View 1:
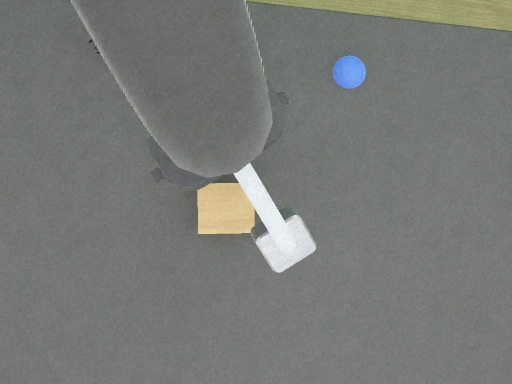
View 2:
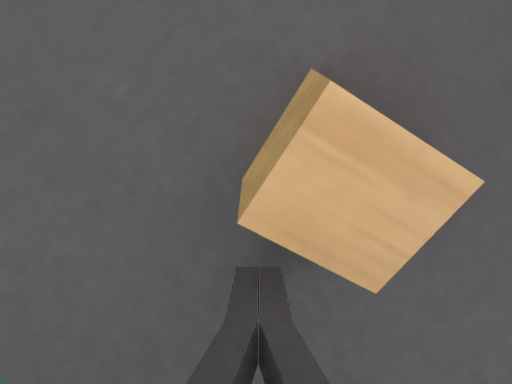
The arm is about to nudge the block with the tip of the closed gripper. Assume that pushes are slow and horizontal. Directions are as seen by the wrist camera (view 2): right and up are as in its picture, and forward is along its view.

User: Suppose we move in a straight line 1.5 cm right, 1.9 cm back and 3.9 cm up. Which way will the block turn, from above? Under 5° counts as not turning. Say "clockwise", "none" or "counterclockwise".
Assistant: clockwise

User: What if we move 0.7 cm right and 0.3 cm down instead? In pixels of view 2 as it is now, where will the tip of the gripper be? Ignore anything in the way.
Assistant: (277, 295)

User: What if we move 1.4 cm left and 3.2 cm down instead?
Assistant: (221, 371)

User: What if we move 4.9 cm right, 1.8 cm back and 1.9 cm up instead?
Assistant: (408, 247)

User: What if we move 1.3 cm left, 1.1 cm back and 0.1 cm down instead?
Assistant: (223, 299)
